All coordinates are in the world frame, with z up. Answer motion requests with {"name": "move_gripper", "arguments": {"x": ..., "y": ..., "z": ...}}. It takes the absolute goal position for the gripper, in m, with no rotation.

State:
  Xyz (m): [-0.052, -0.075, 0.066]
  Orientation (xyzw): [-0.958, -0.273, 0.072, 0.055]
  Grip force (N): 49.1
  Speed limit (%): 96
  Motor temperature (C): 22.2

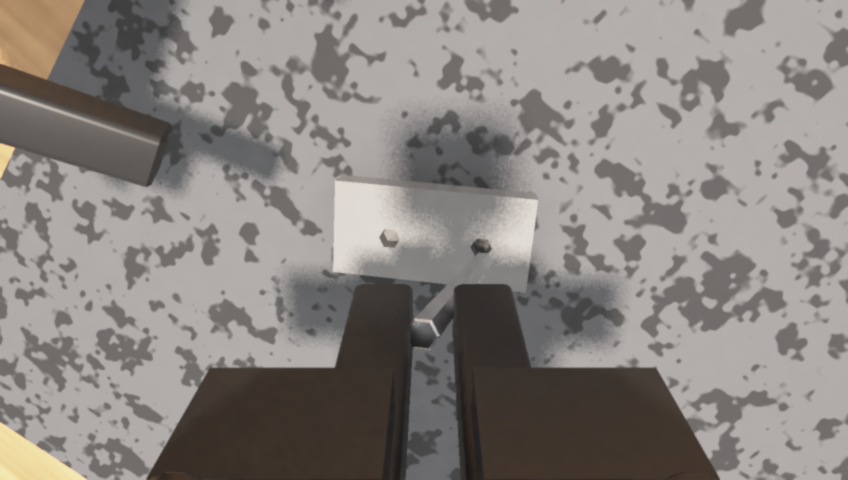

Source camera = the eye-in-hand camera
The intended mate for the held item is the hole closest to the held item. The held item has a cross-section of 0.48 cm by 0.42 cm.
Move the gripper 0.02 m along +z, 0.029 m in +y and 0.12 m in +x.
{"name": "move_gripper", "arguments": {"x": 0.068, "y": -0.046, "z": 0.086}}
